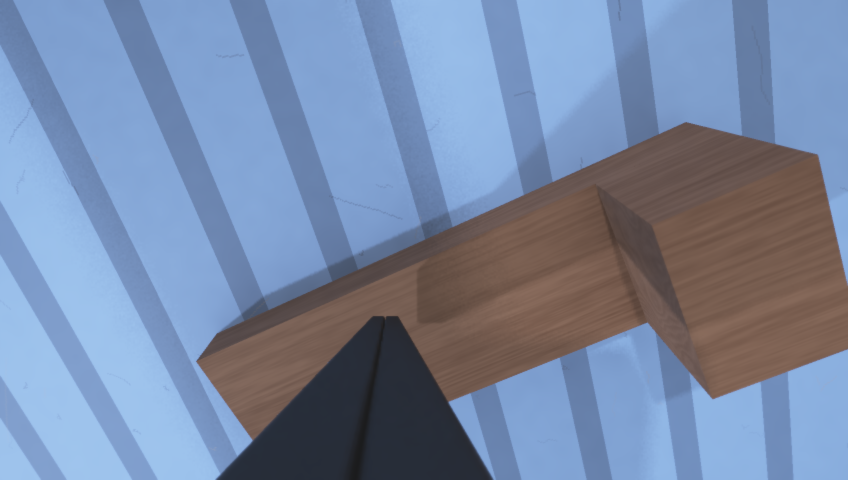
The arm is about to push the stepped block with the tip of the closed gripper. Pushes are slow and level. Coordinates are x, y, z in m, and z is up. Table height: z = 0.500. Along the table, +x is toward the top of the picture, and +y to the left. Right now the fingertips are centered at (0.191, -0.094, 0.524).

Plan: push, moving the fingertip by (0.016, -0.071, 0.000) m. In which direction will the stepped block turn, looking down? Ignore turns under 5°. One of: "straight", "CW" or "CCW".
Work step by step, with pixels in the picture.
The push goes from (386, 340) to (672, 281).
In the picture, it goes mostly right.
The center of mass is at (531, 294). Projected to the push's height, it's at (538, 309).
The push's line passes through the center of mass.
Pushing right, through the center of mass, slides it with almost no turn.
Answer: straight

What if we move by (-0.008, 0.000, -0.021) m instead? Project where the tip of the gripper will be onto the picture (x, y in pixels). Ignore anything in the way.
(391, 327)

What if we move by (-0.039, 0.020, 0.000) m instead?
(319, 461)

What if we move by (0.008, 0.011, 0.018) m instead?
(328, 351)

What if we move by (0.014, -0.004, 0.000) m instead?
(402, 292)
